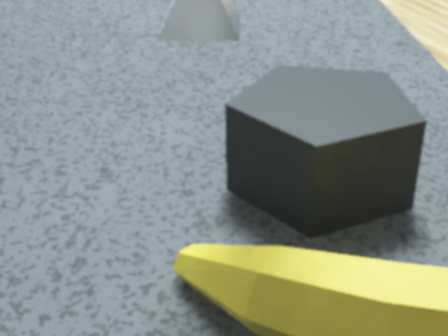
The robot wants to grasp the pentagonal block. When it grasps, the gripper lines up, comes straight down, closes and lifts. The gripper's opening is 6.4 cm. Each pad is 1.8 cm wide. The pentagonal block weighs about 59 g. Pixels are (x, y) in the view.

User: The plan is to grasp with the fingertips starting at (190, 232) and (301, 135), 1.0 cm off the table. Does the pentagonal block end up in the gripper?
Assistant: No.
